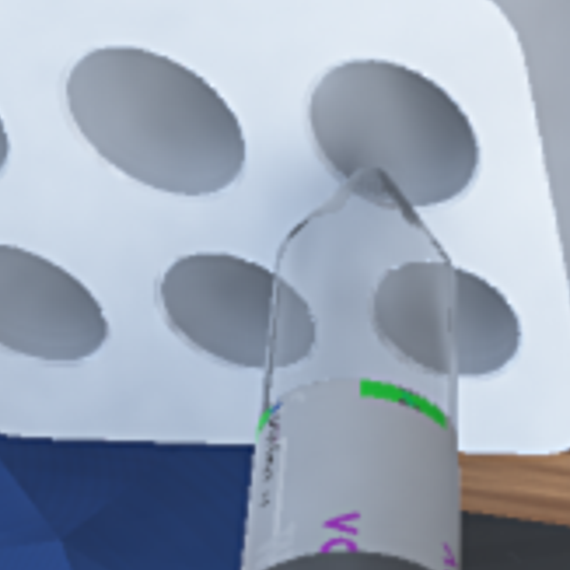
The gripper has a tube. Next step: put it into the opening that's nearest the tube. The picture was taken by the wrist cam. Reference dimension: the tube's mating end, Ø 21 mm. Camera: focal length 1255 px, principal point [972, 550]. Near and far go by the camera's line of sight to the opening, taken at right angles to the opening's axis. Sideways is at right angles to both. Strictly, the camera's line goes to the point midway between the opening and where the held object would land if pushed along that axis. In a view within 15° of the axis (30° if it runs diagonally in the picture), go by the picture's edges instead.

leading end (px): [372, 183]
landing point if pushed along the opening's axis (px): [382, 165]
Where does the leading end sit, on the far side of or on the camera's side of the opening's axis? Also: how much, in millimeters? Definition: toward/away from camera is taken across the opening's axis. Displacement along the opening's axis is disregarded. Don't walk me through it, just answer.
4.8 mm to the far side
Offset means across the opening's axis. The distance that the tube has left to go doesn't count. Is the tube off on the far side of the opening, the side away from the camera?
Yes
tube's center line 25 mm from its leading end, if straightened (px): [311, 290]
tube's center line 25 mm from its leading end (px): [367, 309]
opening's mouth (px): [393, 139]
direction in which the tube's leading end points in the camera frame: [-0.23, -0.80, 0.55]
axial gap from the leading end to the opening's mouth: 4.5 mm
